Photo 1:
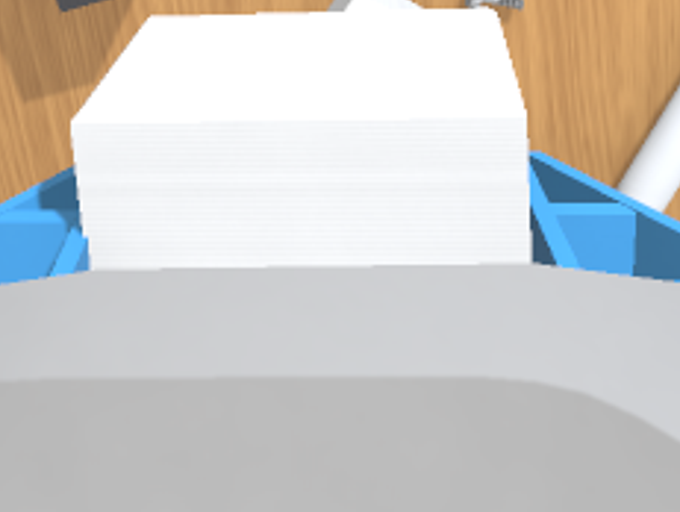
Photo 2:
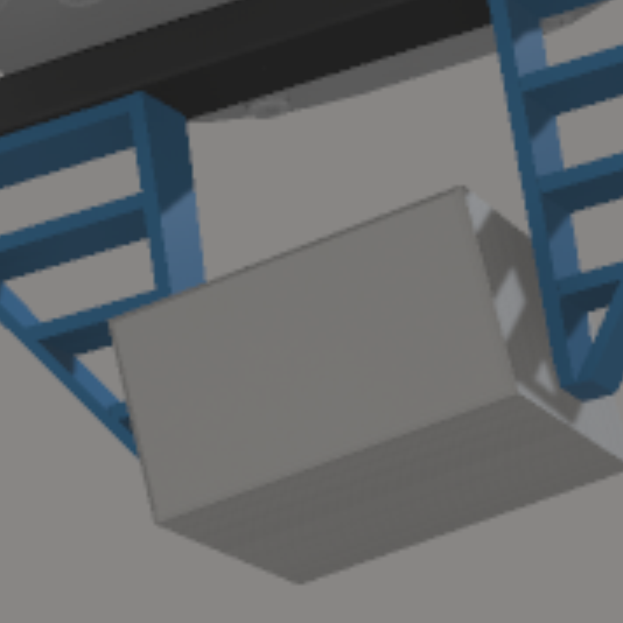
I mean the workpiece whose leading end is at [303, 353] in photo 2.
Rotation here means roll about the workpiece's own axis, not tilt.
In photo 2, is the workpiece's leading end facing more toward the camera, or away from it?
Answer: Toward

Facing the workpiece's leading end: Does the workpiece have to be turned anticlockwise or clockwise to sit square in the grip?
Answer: Clockwise

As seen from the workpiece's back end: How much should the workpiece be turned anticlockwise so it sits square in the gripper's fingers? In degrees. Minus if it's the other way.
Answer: 6

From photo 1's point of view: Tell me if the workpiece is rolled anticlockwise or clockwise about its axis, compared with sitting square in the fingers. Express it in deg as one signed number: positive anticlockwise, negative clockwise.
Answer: -6

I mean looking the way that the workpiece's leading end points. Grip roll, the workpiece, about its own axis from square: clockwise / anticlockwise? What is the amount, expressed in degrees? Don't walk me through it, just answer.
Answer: Clockwise, 6 degrees
